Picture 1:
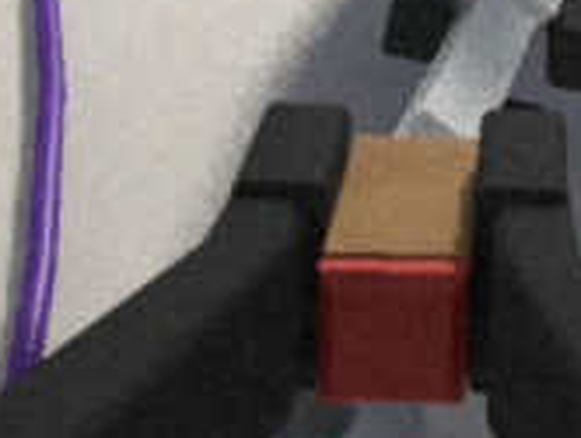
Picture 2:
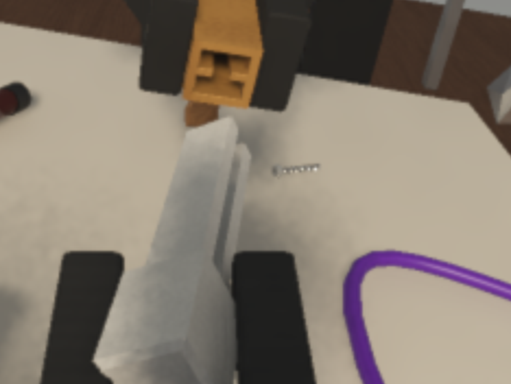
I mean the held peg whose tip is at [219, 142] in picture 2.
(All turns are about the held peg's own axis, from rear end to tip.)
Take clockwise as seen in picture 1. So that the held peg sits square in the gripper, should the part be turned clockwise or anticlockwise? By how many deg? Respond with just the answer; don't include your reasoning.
26° anticlockwise

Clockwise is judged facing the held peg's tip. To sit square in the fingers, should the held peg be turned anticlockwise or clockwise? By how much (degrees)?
26° anticlockwise

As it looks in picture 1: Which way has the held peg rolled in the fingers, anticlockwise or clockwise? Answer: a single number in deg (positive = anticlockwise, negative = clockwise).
-26

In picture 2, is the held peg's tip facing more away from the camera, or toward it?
Away
